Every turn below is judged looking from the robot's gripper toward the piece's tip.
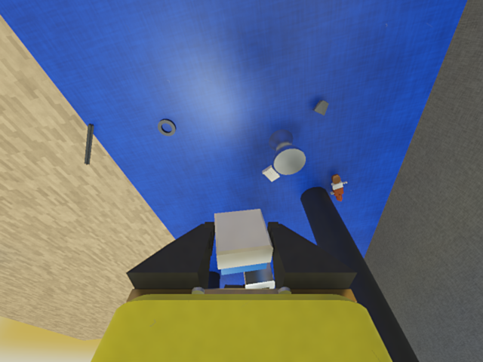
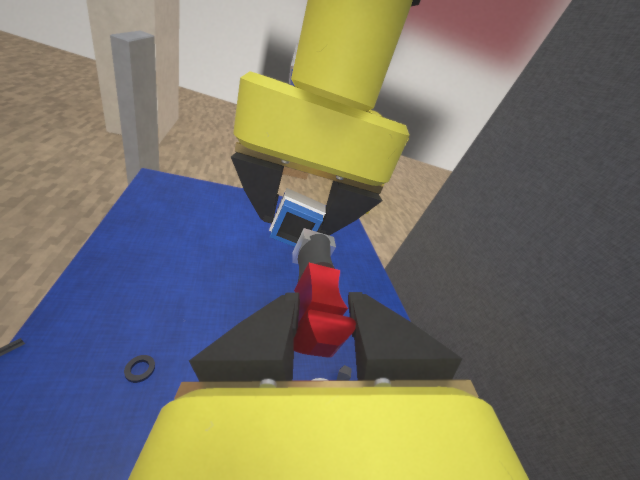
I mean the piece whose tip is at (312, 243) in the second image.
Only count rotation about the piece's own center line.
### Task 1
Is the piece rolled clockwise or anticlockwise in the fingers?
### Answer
Clockwise

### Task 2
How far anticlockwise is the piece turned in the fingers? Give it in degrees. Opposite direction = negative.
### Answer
-24

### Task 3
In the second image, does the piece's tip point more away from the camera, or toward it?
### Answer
Away
